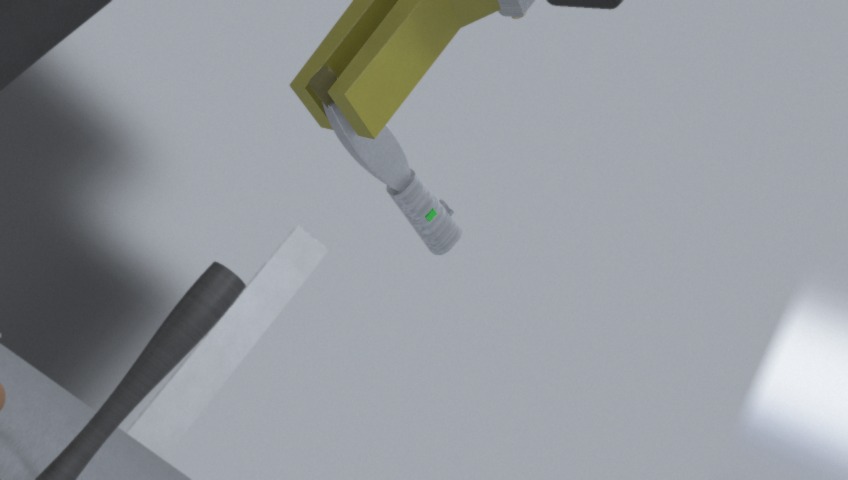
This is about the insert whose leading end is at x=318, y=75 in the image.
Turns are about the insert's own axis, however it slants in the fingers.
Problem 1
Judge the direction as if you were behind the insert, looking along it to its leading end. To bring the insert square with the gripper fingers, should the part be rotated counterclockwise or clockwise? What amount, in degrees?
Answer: 13 deg clockwise

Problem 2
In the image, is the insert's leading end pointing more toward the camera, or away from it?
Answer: Toward

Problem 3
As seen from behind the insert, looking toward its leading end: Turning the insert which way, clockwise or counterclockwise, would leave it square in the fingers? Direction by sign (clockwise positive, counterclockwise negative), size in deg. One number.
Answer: +13

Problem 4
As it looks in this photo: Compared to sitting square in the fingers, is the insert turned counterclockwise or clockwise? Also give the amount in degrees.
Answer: 13 deg clockwise

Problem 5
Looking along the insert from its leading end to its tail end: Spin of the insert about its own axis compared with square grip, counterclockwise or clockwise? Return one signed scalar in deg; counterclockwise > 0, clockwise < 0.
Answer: -13
